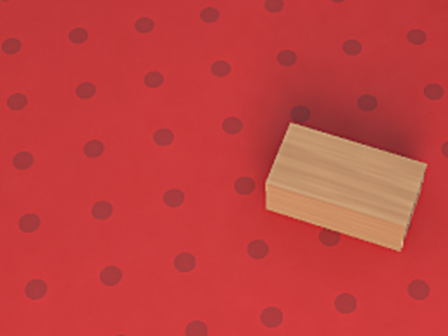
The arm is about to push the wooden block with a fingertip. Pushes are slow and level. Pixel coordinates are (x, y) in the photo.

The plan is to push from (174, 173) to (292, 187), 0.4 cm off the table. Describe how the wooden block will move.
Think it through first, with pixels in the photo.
In the photo, it goes mostly right.
The center of mass is at (345, 186). Projected to the push's height, it's at (344, 194).
The push's line passes through the center of mass.
Pushing right, through the center of mass, slides it with almost no turn.
Answer: It slides along with almost no turn.
